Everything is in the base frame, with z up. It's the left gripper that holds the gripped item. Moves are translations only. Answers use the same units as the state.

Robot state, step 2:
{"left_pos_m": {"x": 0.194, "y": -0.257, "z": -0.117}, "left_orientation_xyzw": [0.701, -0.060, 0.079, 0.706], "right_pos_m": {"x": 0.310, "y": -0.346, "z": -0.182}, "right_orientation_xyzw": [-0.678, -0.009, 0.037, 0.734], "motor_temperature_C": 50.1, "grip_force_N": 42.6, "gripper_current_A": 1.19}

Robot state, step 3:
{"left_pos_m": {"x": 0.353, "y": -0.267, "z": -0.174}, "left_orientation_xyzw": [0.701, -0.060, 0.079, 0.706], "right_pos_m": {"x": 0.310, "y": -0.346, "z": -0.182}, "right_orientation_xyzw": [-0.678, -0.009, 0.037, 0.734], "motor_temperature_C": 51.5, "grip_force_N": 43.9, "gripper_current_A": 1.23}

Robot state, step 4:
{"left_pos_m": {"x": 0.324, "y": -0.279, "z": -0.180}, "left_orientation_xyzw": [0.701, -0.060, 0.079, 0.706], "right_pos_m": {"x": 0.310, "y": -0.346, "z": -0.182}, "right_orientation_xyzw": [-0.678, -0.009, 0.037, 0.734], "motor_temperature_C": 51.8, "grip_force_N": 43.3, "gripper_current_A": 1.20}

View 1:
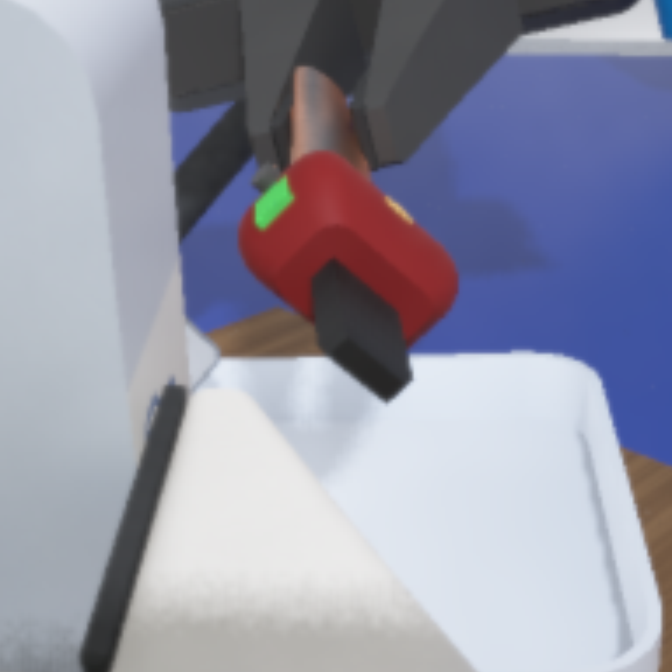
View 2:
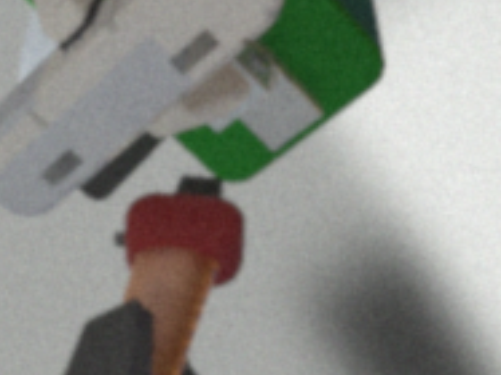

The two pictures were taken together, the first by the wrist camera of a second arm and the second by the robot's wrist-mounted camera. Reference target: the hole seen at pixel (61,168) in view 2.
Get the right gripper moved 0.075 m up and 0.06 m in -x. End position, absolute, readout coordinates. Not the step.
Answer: {"x": 0.250, "y": -0.346, "z": -0.107}

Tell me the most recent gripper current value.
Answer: 1.20 A
